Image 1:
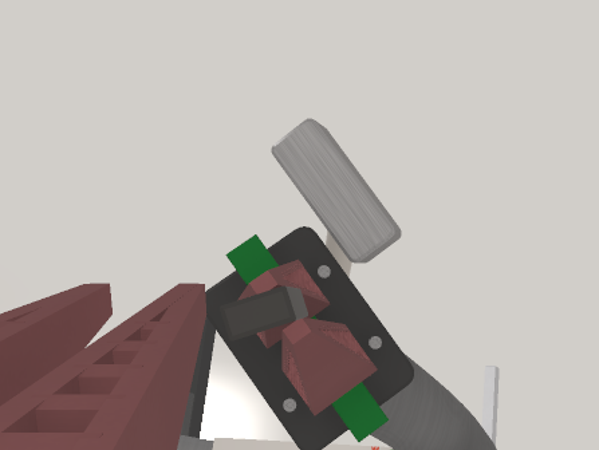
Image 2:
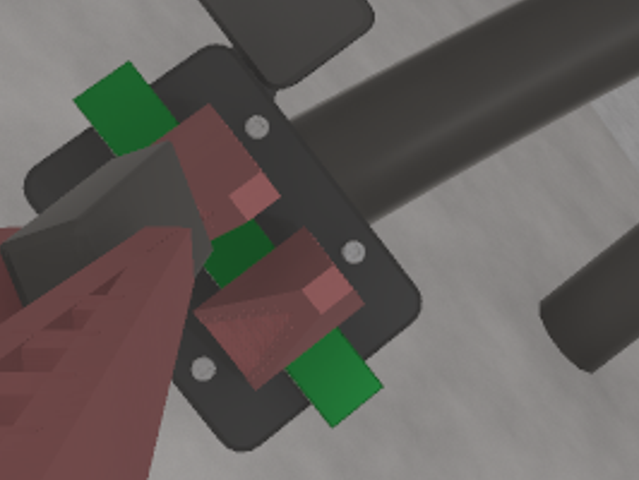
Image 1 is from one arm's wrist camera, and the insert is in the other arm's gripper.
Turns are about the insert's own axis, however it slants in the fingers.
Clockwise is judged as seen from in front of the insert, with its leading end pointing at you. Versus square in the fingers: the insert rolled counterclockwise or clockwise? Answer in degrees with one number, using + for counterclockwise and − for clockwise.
-18
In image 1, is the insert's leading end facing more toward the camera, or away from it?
toward
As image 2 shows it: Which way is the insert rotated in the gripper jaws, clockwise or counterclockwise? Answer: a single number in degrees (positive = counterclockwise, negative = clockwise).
+18
